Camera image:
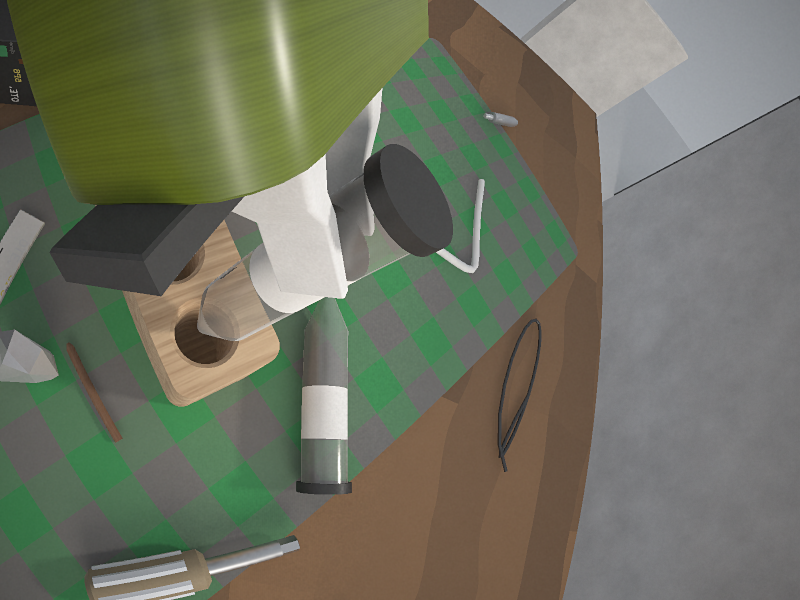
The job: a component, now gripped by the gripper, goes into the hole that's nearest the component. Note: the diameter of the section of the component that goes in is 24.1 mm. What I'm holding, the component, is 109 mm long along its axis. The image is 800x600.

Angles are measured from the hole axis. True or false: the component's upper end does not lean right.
false
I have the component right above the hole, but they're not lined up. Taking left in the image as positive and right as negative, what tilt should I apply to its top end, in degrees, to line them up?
18.1°
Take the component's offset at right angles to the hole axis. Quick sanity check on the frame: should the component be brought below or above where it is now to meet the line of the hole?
Below
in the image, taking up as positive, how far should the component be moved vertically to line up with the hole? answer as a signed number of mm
-0.9 mm
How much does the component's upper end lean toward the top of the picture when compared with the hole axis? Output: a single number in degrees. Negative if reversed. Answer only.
7.2
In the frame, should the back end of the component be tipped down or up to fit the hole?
down
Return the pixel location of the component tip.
(203, 326)
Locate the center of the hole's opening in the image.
(205, 332)
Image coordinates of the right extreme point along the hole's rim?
(235, 337)
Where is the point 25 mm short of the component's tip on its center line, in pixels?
(234, 306)
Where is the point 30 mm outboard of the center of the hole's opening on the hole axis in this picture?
(217, 312)
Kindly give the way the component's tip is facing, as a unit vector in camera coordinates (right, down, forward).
[-0.77, 0.33, 0.54]
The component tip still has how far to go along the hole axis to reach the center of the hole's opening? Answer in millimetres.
4.9 mm
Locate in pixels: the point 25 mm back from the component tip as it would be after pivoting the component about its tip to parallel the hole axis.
(213, 309)
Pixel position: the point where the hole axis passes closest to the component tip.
(207, 329)
